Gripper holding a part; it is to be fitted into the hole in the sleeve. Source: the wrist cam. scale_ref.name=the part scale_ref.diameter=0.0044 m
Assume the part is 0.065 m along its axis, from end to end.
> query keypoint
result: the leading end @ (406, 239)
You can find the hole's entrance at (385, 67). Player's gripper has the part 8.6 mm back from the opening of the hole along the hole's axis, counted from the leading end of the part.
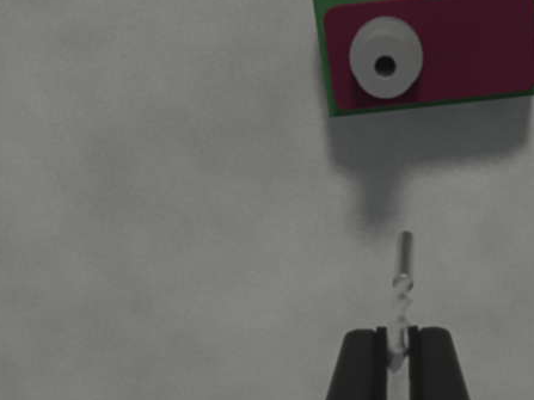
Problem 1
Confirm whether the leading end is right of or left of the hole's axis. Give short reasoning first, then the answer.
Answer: Leading end at (406, 239), hole at (385, 67)
Gap along the axis ≈ 8.6 mm
Pushed straight in, it lands at (405, 228)
Its miss has a component of 18.8 px right
Scale that way ≈ 4.04 px/mm
Offset = 18.8 / 4.04 = 4.7 mm
So: right
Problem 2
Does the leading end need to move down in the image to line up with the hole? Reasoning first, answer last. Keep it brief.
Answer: Leading end at (406, 239), hole at (385, 67)
Gap along the axis ≈ 8.6 mm
Pushed straight in, it lands at (405, 228)
Its miss has a component of 161.0 px down in the image
Scale that way ≈ 3.96 px/mm
Offset = 161.0 / 3.96 = 40.7 mm
So: no
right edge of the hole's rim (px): (395, 66)
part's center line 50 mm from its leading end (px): (399, 325)
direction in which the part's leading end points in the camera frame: [0.01, -0.35, 0.94]
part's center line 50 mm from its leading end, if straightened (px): (409, 325)
